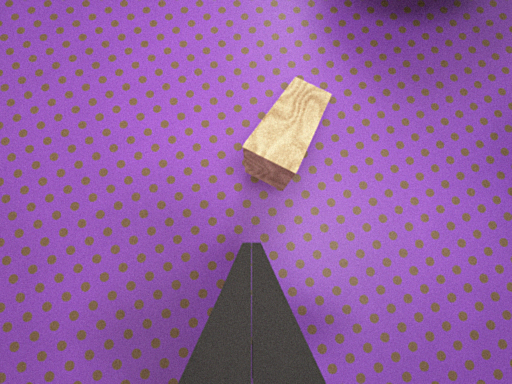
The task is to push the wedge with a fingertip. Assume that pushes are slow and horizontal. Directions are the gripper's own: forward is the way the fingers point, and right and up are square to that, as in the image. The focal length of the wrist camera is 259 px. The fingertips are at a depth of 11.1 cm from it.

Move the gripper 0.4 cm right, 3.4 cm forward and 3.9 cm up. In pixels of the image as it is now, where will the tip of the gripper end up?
[259, 137]

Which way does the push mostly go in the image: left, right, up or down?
up

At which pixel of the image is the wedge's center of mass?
[285, 137]

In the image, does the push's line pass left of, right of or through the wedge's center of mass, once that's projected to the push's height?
Left of it

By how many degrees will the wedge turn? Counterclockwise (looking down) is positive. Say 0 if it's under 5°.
-15

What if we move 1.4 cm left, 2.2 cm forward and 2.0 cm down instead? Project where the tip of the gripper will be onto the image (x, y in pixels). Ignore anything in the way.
[226, 249]

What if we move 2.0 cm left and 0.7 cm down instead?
[207, 264]
